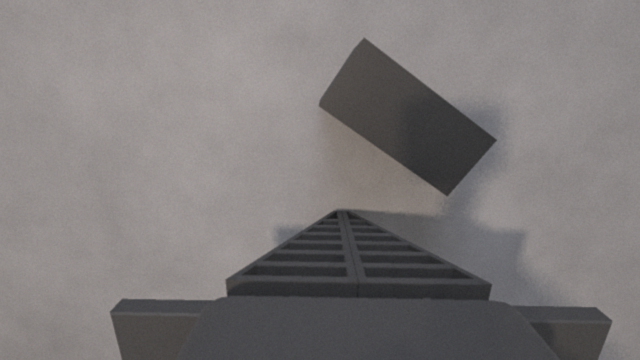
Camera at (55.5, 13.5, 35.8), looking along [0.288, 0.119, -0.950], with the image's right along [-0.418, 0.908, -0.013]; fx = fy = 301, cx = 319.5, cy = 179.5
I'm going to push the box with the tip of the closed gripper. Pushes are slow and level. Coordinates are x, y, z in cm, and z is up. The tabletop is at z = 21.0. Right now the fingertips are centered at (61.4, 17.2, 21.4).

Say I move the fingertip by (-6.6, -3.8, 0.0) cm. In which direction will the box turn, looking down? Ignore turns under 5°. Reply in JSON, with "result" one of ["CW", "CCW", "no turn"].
{"result": "CW"}
